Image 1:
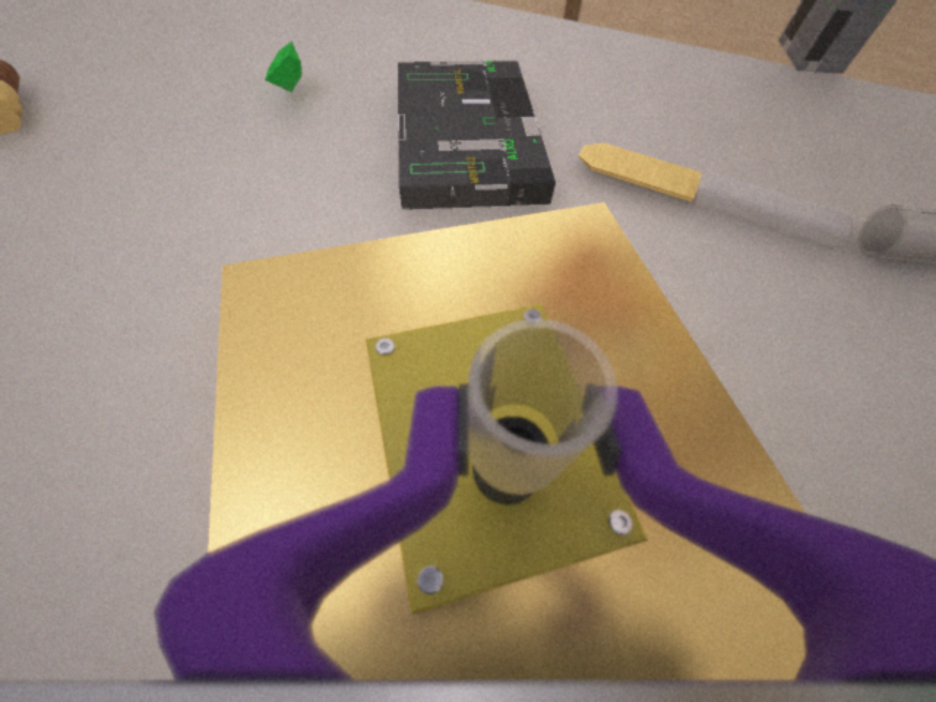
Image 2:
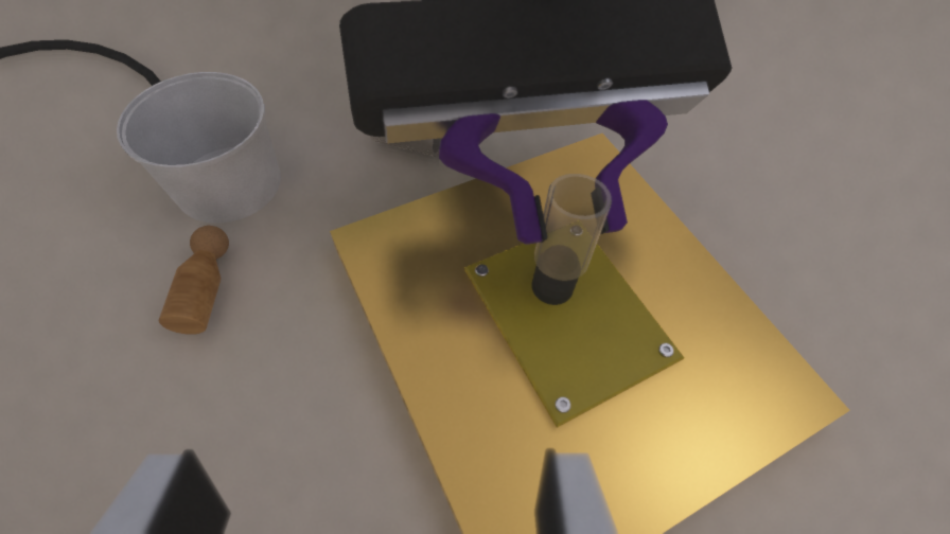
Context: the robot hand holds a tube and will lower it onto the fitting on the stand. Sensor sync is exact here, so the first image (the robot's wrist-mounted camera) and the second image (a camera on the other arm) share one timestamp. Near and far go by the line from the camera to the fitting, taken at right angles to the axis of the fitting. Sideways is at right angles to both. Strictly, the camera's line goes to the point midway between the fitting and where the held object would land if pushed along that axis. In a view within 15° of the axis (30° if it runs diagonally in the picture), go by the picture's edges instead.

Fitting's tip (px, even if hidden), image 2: [560, 259]
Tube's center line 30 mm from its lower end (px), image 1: [537, 392]
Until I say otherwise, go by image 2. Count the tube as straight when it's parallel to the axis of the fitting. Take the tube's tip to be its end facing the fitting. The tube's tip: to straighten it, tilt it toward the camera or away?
Away, by 4°.
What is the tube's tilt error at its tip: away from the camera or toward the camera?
The tip is off by 4° toward the camera.
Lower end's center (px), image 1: [516, 443]
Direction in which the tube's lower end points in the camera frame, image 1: [0.00, 0.46, 0.89]
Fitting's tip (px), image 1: [516, 445]
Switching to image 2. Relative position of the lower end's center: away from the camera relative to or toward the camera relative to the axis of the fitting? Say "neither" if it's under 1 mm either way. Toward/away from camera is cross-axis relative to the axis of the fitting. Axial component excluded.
neither
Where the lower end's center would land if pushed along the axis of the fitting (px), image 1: [516, 444]
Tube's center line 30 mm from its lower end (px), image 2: [577, 204]
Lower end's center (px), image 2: [561, 258]
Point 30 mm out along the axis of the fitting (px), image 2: [576, 210]
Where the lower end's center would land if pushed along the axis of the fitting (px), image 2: [560, 259]
